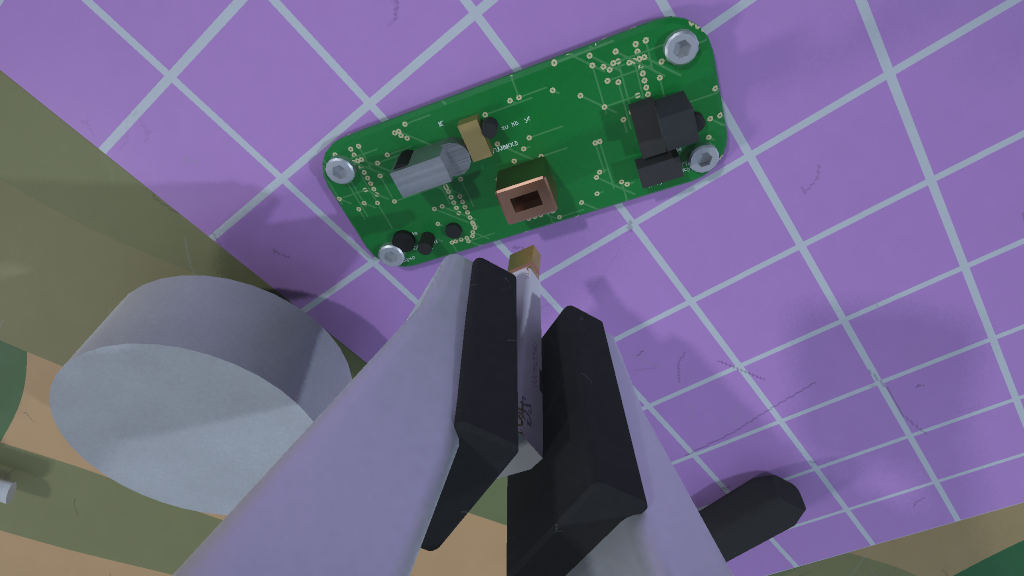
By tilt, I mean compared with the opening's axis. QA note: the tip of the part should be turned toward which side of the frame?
Left
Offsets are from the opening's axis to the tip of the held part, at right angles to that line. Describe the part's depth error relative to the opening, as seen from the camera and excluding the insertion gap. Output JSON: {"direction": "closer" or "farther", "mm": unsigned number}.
{"direction": "farther", "mm": 4}
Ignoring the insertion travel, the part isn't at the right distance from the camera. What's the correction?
Bring it closer to the camera.
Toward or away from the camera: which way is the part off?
Away from the camera
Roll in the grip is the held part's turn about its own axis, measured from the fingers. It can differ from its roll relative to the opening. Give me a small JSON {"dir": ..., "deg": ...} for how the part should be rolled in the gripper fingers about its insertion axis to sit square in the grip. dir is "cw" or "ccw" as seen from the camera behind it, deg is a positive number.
{"dir": "ccw", "deg": 28}
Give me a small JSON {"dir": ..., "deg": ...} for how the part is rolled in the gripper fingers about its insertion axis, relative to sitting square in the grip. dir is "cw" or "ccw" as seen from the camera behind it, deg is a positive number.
{"dir": "cw", "deg": 28}
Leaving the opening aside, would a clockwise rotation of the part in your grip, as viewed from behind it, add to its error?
Yes
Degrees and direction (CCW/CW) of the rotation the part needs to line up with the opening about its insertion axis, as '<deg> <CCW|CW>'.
10 CW
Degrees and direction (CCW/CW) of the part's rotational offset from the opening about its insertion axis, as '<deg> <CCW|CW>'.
10 CCW
